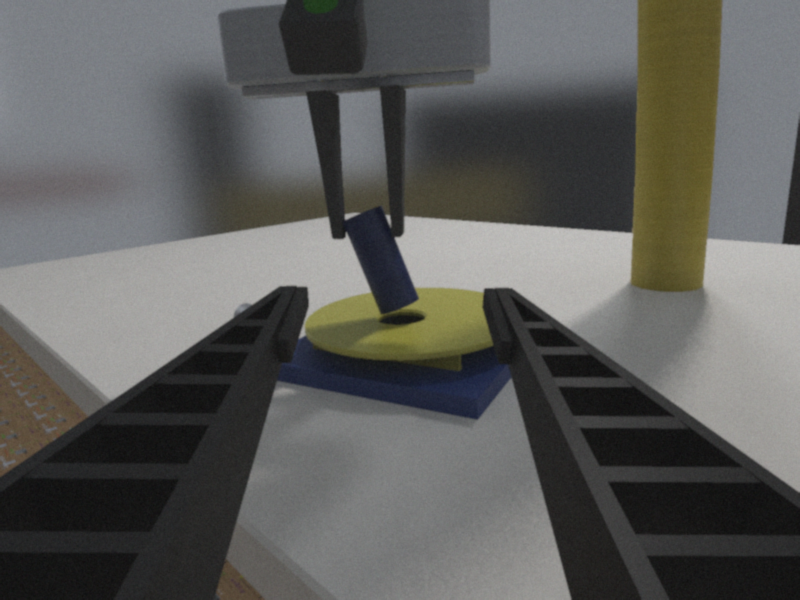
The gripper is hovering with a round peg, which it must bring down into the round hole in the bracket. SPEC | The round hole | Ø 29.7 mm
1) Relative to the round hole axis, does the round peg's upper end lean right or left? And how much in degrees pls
18.8° left
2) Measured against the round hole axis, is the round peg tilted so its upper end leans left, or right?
Left
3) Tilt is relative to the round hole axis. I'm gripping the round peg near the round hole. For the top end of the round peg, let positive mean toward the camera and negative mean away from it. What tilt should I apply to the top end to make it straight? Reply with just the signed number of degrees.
8.4
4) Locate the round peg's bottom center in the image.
(399, 306)
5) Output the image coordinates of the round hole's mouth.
(401, 316)
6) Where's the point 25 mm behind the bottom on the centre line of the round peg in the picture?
(384, 268)
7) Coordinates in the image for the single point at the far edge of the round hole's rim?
(401, 309)
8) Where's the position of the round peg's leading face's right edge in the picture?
(419, 298)
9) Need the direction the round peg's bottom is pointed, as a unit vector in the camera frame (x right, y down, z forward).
[0.38, 0.92, 0.12]
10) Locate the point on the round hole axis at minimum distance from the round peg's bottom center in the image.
(400, 304)
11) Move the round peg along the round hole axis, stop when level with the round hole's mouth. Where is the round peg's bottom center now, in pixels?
(400, 318)
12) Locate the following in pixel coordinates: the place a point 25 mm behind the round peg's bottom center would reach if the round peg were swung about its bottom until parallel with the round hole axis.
(397, 266)
